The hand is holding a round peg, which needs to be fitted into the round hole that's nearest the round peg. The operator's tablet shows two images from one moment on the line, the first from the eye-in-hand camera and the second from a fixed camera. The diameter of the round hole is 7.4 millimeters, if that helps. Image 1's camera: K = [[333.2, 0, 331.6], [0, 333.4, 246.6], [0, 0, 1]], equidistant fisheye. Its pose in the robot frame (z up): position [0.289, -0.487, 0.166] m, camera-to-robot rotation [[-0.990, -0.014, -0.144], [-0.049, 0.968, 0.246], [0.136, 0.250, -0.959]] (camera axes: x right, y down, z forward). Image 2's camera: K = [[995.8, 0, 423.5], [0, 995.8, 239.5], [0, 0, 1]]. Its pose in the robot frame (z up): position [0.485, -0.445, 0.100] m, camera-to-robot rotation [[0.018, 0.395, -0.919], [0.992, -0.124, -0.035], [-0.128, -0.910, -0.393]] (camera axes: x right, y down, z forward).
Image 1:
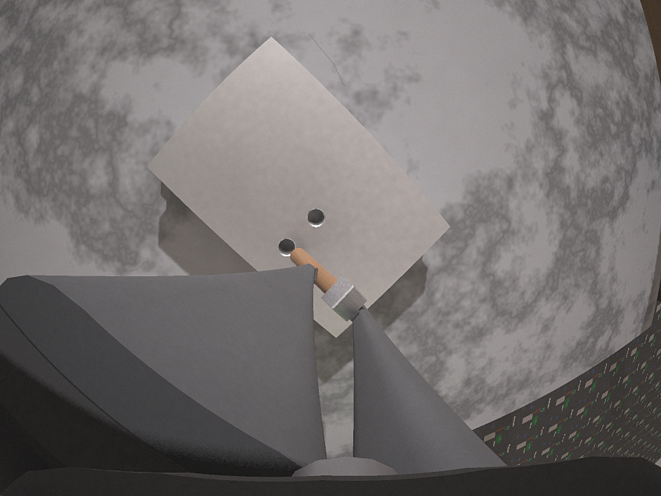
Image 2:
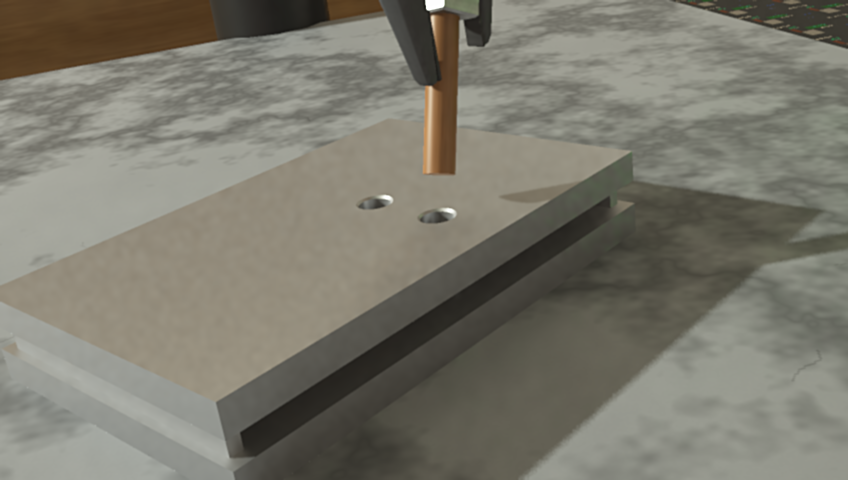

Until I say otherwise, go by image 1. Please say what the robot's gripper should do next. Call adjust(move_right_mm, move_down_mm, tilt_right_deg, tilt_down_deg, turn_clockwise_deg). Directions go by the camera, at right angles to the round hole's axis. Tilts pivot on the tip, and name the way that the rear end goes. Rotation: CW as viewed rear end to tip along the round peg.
adjust(-4.5, -1.8, -23, -10, 0)
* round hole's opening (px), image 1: (286, 247)
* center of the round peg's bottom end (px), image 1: (297, 255)
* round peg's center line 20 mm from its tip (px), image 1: (319, 276)
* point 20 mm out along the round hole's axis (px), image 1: (287, 260)
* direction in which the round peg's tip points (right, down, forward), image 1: [-0.51, -0.38, 0.77]
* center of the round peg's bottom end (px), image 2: (439, 174)
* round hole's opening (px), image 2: (436, 215)
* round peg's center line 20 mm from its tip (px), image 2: (441, 81)
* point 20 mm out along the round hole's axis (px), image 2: (425, 126)
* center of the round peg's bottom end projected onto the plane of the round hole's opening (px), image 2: (443, 207)
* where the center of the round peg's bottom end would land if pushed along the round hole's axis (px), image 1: (296, 250)

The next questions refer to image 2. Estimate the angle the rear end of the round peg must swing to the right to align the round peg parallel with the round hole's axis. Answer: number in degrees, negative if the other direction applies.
-9.0
